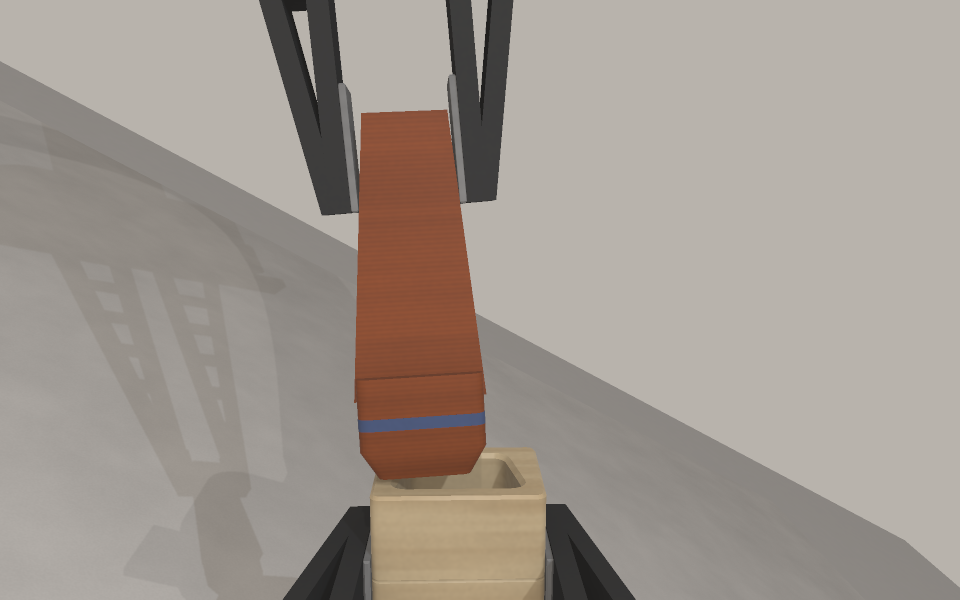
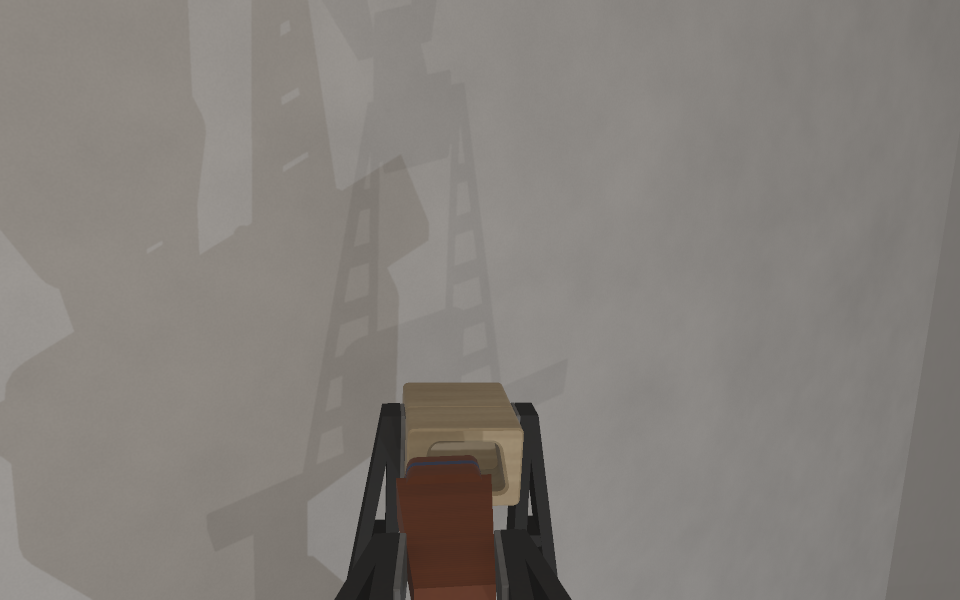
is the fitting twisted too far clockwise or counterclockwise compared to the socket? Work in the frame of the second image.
counterclockwise
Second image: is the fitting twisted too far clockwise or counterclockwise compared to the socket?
counterclockwise
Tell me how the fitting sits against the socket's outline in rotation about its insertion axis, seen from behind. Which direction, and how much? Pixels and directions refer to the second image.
Counterclockwise, 2.7 degrees
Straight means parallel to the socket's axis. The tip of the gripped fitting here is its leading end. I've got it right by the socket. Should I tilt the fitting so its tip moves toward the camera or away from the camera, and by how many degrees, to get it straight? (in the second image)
Tip toward the camera, 6.4°
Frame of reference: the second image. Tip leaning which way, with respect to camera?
Away from the camera.
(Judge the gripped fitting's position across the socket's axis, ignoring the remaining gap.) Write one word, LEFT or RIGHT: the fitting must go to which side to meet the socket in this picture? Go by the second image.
RIGHT
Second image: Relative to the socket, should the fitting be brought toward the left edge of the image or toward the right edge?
It should be brought toward the right edge.
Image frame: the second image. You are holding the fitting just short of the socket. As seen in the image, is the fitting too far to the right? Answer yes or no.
No
